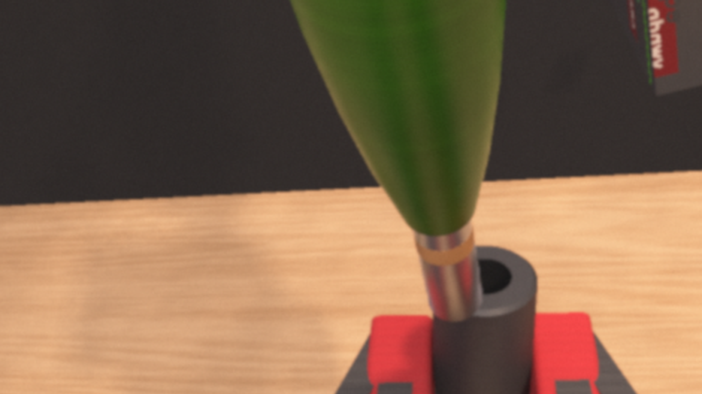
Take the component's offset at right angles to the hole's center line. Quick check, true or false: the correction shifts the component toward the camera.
False

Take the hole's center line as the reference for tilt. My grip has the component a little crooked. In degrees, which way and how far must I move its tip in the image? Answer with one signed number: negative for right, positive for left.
5°

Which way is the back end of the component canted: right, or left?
It's canted left.

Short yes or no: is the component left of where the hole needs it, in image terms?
Yes

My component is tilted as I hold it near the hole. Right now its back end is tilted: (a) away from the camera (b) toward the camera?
b

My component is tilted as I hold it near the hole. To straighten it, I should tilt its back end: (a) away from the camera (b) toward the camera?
a
